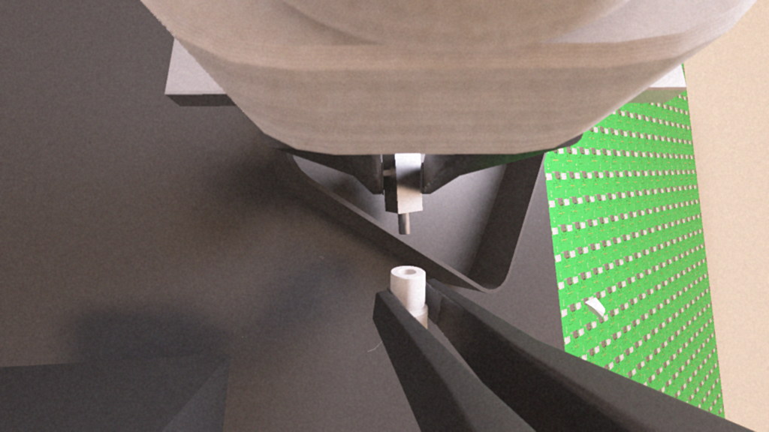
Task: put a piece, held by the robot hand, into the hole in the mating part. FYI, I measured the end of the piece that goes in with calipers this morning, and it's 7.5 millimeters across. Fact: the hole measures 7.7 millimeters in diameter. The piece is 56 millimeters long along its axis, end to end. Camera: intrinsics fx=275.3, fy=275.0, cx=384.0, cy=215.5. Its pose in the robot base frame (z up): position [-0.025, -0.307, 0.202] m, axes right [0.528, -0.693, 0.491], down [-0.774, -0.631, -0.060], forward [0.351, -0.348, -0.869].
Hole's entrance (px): [407, 271]
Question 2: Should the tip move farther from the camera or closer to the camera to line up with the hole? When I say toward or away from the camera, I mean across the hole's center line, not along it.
Closer
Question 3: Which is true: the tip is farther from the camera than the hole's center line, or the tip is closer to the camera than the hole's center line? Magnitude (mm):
Farther, 46.4 mm
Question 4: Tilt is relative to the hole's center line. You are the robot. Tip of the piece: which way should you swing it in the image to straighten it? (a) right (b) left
b
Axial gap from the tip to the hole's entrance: 7.6 mm
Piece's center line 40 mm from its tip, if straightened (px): [405, 167]
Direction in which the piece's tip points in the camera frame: [0.06, 0.99, 0.16]
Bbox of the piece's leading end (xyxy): [398, 232, 410, 234]
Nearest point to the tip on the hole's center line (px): [407, 255]
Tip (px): [404, 233]
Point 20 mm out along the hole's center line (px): [408, 228]
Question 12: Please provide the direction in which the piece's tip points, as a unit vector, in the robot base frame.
[-0.67, -0.72, -0.17]
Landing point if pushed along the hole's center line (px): [404, 245]
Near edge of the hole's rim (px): [407, 274]
